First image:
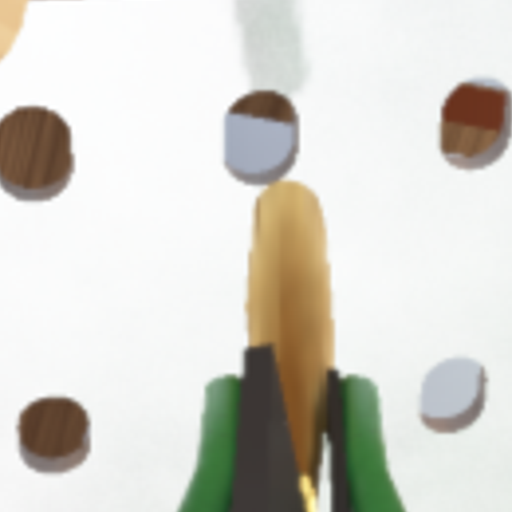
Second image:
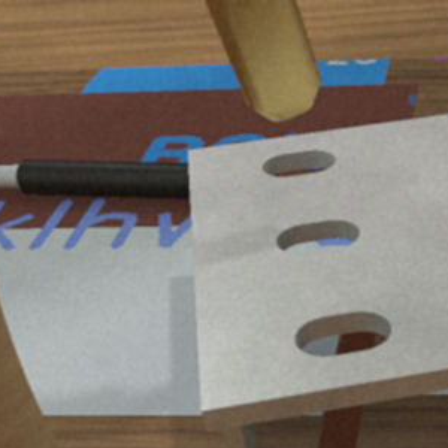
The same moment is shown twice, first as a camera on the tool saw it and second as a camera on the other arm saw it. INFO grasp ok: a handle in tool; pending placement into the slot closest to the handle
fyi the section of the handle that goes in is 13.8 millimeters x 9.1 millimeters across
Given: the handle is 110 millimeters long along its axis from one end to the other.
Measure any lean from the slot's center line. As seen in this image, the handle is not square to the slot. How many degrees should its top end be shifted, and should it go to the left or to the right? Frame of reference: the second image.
10.5 degrees, to the right
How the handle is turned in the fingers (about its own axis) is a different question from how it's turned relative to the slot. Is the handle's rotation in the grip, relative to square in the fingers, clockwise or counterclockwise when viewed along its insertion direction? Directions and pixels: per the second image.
Counterclockwise
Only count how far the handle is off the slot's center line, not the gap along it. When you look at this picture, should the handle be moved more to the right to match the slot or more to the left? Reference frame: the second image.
right
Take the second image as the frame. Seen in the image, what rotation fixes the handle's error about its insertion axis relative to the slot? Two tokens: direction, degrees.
clockwise 10.2
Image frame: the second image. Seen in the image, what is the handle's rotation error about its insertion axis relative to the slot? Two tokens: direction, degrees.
anticlockwise 10.2
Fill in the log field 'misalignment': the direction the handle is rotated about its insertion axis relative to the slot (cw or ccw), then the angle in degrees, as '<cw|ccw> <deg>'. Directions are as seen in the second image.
ccw 10.2
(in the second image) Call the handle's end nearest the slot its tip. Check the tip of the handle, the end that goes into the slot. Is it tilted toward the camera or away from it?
Away from it
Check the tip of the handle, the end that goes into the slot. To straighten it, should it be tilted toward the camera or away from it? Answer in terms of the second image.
Toward the camera
